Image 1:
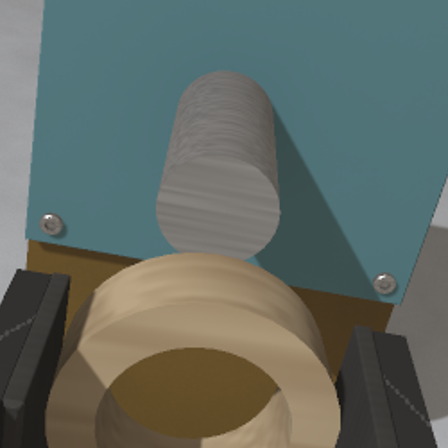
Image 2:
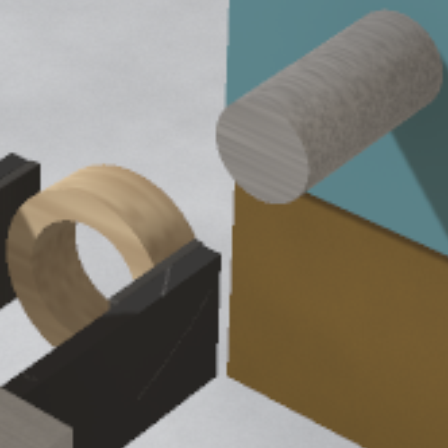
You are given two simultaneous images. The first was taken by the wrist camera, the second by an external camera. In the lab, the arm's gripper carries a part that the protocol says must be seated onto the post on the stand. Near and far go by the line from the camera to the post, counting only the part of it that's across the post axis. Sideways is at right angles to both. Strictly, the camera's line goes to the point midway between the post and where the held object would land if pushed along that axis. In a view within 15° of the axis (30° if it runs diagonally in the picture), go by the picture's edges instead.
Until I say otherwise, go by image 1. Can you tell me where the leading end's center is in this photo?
(193, 368)
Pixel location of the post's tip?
(217, 212)
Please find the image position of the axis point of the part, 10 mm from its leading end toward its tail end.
(193, 424)
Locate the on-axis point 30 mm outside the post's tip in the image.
(208, 334)
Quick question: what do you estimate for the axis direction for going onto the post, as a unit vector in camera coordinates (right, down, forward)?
[0.04, -0.46, 0.89]
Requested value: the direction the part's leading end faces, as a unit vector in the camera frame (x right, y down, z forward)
[-0.03, -0.39, 0.92]
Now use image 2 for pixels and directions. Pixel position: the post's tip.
(261, 152)
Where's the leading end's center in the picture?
(126, 254)
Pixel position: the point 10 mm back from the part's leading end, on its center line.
(87, 279)
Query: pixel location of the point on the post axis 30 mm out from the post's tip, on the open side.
(143, 233)
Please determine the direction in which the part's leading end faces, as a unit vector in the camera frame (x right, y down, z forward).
[0.66, -0.35, 0.66]
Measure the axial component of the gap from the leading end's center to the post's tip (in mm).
32.7 mm
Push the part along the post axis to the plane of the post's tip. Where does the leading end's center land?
(255, 165)
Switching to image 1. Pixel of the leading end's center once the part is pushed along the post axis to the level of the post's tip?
(206, 228)
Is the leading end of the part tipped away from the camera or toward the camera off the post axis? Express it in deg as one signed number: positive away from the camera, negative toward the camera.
5
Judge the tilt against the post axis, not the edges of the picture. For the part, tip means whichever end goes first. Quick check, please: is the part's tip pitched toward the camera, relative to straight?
No
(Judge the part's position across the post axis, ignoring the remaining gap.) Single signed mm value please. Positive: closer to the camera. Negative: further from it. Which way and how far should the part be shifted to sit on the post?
3.0
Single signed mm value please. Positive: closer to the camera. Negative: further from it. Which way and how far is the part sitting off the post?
-3.0
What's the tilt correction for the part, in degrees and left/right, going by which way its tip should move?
3° right
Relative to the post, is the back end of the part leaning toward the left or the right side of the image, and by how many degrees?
Toward the right side, 3 degrees
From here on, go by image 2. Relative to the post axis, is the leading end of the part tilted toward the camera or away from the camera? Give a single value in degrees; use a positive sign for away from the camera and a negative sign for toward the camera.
6
